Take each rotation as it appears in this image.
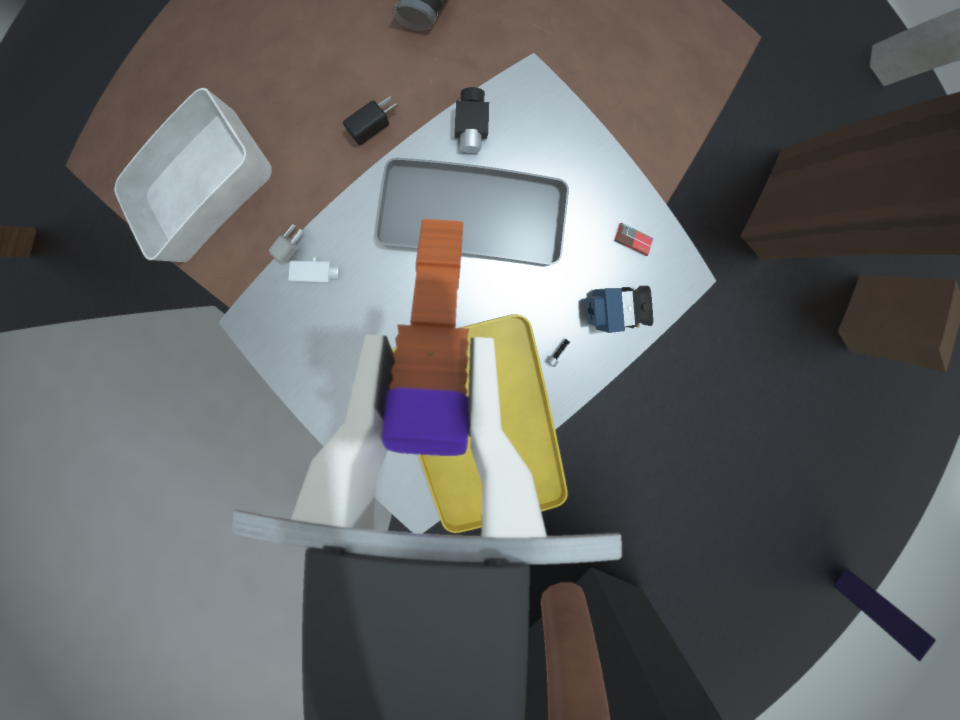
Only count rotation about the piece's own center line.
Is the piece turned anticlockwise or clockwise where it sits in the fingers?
clockwise

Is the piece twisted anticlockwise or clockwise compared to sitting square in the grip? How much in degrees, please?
5 degrees clockwise
